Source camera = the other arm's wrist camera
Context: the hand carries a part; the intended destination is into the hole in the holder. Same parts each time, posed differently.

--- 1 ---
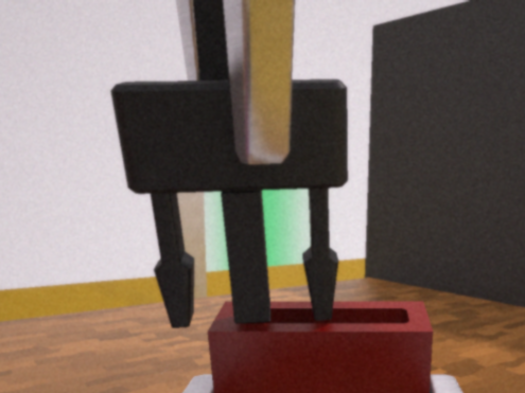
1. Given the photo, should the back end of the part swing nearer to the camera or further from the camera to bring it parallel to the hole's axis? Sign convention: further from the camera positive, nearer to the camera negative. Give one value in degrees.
4
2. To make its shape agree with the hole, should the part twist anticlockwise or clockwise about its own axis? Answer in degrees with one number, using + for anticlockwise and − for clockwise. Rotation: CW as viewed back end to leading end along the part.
-7
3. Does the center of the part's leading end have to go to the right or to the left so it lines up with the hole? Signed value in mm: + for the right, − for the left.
14.9
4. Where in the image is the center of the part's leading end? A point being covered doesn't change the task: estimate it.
[253, 315]
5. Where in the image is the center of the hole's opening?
[322, 315]
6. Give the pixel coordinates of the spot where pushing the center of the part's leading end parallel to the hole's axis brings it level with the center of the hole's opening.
[253, 320]
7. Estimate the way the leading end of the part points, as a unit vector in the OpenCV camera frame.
[0.00, 0.90, 0.44]

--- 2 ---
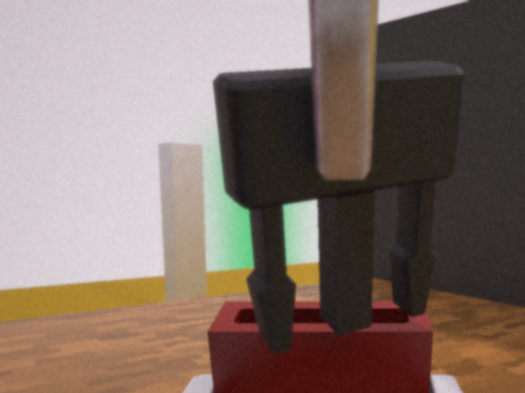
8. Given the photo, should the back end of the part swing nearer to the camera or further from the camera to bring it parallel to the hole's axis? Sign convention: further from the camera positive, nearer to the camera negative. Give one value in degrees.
9
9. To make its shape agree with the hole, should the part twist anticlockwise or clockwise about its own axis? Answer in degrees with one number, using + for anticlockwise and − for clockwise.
-27
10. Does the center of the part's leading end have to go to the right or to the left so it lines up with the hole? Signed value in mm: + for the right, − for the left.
-4.8
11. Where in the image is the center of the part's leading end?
[345, 323]
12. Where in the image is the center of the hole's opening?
[322, 315]
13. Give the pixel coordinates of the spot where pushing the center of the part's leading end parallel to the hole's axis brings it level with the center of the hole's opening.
[345, 338]
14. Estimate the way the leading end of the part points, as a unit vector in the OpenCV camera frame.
[-0.01, 0.86, 0.51]

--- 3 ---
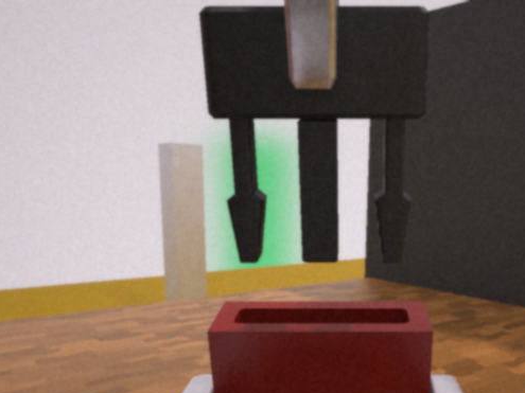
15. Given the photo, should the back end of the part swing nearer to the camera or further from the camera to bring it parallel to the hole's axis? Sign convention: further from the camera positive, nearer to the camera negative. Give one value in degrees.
0
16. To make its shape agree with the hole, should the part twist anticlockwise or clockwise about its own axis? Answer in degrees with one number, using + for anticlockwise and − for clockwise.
0
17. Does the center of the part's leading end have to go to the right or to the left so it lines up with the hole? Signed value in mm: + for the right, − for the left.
0.0
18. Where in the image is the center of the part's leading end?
[321, 257]
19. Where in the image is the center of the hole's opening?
[322, 315]
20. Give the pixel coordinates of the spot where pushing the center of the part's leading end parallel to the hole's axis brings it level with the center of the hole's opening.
[322, 315]
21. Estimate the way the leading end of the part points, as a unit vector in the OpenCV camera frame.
[0.00, 0.93, 0.38]

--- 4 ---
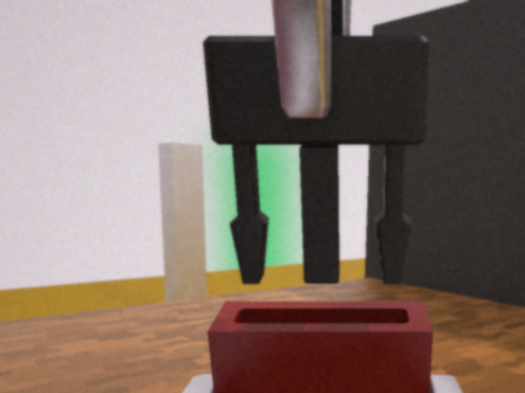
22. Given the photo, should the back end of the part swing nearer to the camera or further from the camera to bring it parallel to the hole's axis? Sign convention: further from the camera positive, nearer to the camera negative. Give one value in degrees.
0
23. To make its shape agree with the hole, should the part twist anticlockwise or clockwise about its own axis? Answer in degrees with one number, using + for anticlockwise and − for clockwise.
0
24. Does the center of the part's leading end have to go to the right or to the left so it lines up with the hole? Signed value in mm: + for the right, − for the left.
-0.2
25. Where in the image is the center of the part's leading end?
[322, 278]
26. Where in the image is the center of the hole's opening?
[322, 315]
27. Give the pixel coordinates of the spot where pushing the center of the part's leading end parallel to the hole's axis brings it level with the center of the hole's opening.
[323, 315]
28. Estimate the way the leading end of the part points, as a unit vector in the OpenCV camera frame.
[0.00, 0.93, 0.38]

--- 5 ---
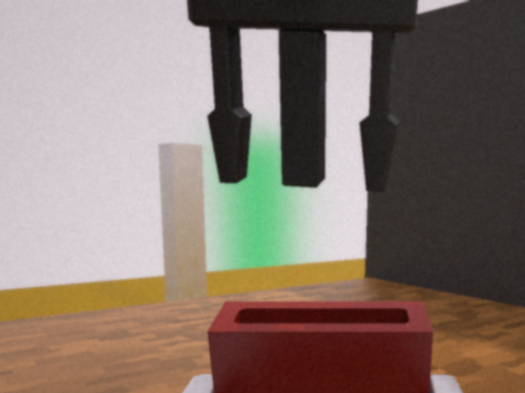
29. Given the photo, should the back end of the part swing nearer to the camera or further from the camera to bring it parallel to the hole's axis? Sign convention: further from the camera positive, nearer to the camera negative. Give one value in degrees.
3
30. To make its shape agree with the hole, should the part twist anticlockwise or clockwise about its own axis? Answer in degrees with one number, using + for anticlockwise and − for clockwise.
7
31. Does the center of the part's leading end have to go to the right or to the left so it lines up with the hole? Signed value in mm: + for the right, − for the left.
3.1
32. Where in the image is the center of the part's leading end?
[304, 183]
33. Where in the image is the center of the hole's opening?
[322, 315]
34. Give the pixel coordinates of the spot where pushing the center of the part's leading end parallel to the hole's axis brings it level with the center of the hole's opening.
[308, 314]
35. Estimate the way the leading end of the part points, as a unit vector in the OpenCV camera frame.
[-0.03, 0.91, 0.42]

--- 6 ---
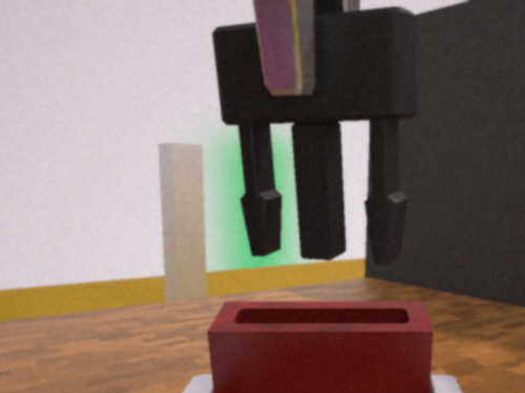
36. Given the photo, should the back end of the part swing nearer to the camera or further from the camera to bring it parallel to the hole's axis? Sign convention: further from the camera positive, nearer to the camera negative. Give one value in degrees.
-2
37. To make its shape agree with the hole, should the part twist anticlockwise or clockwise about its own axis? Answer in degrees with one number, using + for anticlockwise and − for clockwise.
23
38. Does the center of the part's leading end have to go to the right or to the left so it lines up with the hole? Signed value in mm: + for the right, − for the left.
-0.6
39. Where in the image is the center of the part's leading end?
[324, 256]
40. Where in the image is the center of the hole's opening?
[322, 315]
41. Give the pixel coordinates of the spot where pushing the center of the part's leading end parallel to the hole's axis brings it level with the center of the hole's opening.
[325, 307]
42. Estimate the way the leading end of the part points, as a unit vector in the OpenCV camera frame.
[0.04, 0.94, 0.34]

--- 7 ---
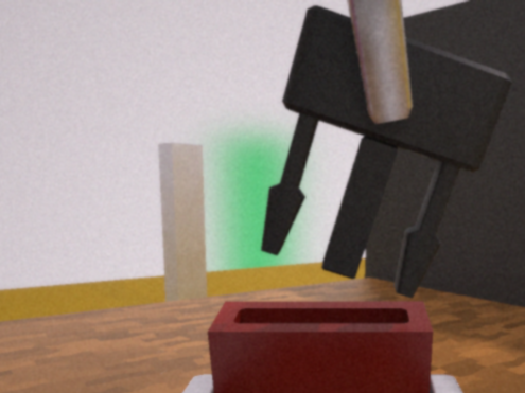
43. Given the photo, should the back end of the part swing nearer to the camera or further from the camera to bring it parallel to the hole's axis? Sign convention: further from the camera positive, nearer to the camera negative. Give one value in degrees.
-5
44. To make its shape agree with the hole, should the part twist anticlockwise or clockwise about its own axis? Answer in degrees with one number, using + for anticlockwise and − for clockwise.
0
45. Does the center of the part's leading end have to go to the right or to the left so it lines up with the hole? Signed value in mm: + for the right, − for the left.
-3.5
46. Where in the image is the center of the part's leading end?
[337, 271]
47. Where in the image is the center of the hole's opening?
[322, 315]
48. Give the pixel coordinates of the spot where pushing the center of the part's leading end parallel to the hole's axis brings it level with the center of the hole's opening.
[338, 315]
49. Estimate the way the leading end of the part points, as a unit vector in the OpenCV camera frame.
[-0.31, 0.91, 0.27]

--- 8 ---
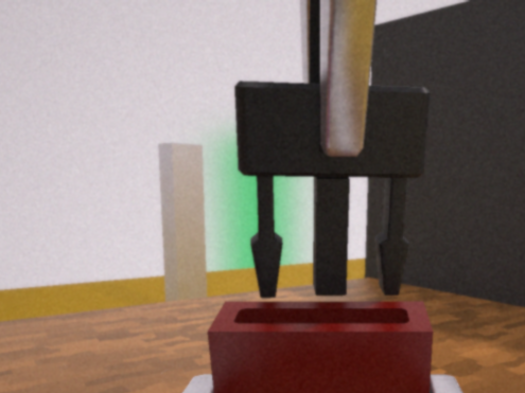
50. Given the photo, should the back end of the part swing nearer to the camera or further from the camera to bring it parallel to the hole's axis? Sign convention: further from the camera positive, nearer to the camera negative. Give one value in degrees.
1
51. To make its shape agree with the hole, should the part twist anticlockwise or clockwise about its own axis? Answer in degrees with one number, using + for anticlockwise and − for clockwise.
-8
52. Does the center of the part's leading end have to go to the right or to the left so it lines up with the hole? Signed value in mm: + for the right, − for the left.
-1.7
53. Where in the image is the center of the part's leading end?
[329, 290]
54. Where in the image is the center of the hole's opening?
[322, 315]
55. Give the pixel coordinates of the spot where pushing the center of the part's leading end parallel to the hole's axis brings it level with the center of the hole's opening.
[329, 293]
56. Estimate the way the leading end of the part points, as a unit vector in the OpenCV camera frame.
[-0.03, 0.92, 0.39]
